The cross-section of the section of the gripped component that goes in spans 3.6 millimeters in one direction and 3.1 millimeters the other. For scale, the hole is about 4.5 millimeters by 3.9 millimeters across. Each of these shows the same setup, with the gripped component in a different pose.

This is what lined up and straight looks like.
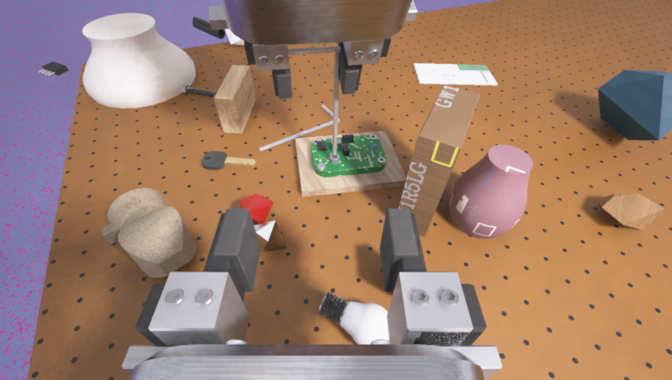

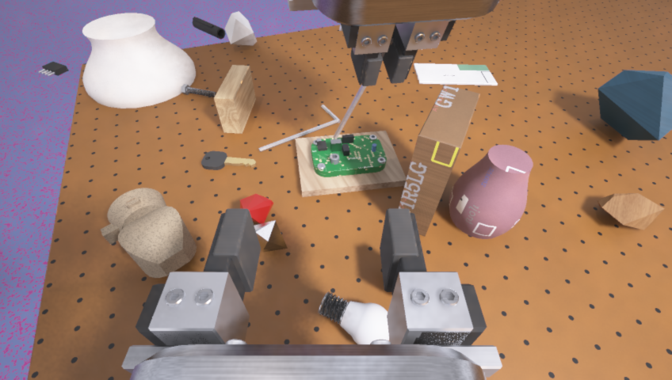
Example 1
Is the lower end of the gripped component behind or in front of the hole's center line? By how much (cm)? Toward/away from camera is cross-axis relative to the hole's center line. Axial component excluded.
0.00 cm

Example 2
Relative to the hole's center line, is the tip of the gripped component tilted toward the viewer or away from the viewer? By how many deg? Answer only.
Away, 7.7 degrees

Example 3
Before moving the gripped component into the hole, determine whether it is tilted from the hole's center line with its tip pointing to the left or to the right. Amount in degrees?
Left, 20.0 degrees

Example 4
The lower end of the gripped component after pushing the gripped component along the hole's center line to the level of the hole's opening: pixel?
(334, 156)

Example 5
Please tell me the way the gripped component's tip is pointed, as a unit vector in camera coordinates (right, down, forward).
[-0.36, 0.52, 0.78]

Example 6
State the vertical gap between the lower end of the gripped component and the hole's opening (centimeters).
1.87 cm

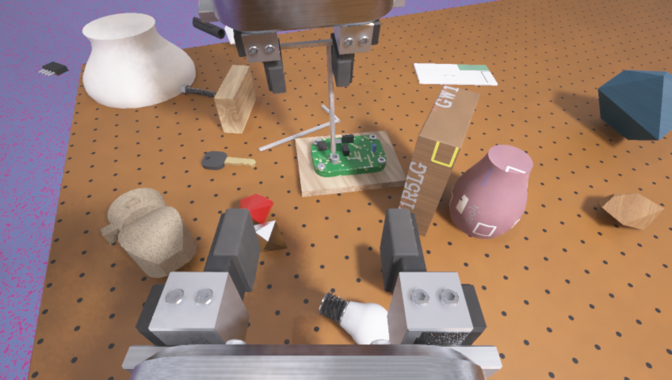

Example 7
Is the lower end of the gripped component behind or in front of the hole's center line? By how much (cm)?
In front, 0.14 cm

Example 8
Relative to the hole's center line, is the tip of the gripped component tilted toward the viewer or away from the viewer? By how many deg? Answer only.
Toward, 3.3 degrees

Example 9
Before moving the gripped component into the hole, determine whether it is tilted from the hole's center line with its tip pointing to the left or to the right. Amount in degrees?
Right, 2.7 degrees

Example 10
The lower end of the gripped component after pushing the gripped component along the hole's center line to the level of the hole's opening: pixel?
(333, 157)

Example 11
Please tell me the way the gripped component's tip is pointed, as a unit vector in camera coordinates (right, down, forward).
[0.03, 0.71, 0.70]

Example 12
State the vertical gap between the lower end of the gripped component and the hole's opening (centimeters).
0.54 cm

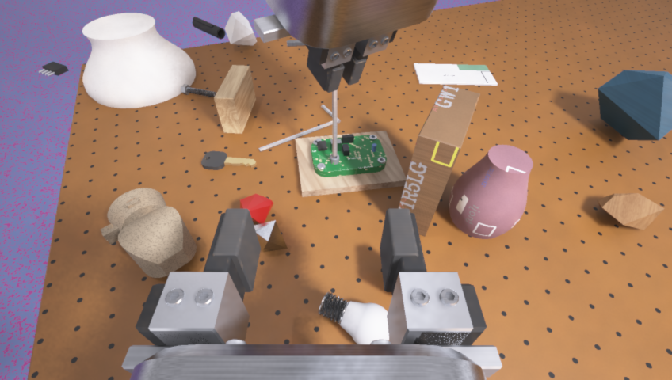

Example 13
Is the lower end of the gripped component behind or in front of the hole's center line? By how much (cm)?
In front, 0.33 cm

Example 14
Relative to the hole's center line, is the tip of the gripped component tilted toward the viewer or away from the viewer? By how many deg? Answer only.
Toward, 9.4 degrees

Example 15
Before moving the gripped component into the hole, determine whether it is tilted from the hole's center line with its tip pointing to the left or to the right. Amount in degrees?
Right, 1.5 degrees

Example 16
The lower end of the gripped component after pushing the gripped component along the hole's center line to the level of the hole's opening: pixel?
(334, 159)

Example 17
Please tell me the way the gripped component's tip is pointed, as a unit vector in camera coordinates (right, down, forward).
[0.00, 0.78, 0.63]

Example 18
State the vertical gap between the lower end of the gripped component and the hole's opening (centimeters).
0.40 cm

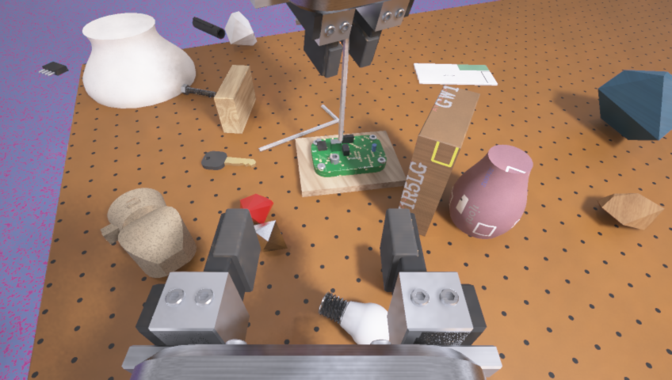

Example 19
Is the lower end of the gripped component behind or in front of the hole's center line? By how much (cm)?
In front, 0.24 cm

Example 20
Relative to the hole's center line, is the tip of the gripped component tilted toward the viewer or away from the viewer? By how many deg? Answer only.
Toward, 2.4 degrees

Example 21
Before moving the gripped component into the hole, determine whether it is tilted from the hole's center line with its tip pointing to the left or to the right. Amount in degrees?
Left, 1.0 degrees

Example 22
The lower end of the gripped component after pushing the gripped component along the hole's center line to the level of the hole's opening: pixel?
(339, 158)

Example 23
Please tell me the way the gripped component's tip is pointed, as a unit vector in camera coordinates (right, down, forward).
[-0.04, 0.70, 0.72]

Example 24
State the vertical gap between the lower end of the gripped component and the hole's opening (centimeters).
1.85 cm

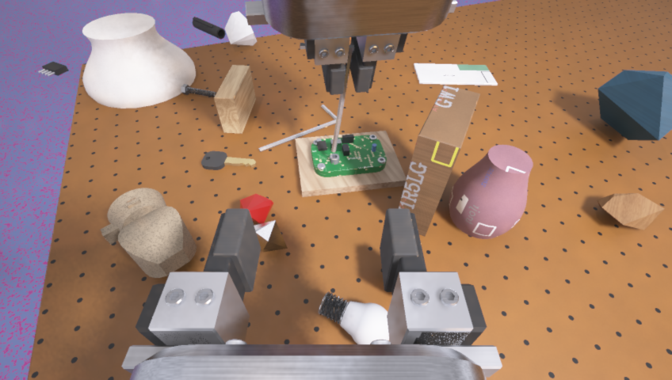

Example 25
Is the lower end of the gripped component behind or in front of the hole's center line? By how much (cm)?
In front, 0.16 cm

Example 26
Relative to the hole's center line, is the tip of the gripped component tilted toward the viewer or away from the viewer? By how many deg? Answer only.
Away, 2.9 degrees

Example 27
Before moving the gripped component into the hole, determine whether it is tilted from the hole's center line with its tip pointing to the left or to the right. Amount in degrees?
Left, 5.9 degrees

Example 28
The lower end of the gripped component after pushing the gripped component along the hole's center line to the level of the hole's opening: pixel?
(333, 157)

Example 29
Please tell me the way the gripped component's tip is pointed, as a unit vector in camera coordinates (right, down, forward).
[-0.12, 0.62, 0.77]

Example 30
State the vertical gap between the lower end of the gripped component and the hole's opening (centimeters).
0.68 cm
